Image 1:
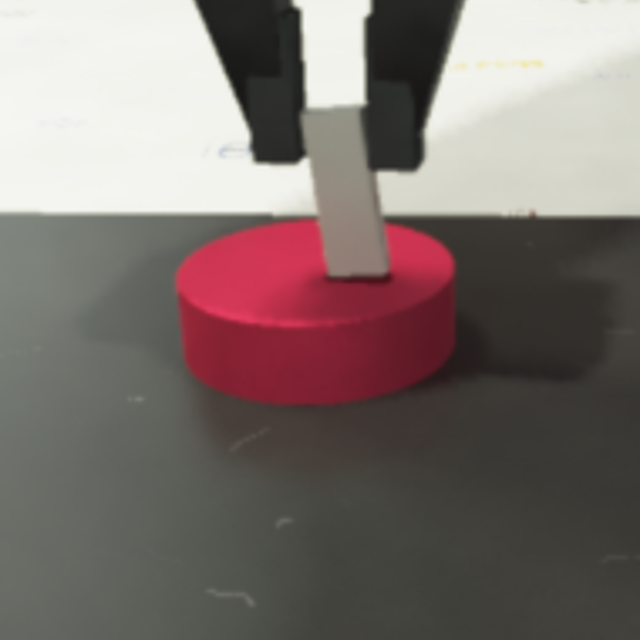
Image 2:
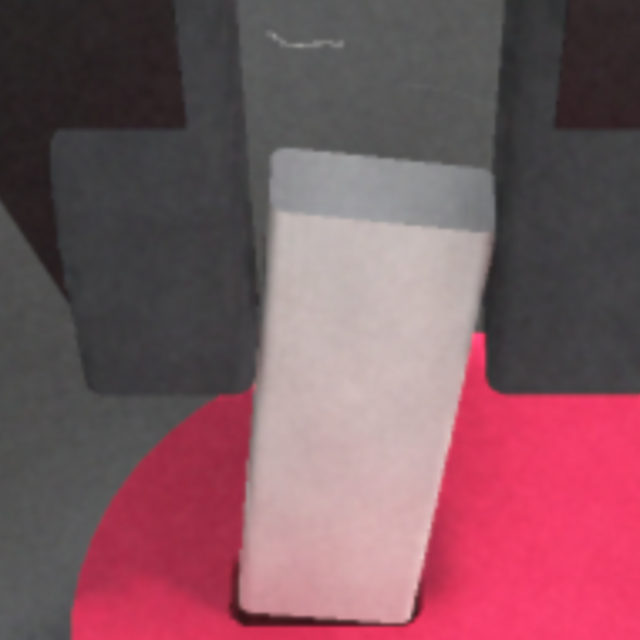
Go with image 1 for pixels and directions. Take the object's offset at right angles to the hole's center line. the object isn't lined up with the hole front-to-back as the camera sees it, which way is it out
back, away from the camera
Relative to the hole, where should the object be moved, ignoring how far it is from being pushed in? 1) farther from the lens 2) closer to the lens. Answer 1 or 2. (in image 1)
2
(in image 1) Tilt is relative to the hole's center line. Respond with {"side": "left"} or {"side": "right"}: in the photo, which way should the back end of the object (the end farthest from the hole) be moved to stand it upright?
{"side": "right"}
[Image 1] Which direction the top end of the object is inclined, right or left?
It is inclined to the left.
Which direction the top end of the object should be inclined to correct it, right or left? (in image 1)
It should be inclined to the right.
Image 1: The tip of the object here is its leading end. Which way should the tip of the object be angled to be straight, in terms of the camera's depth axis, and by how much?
Away from the camera, 2°
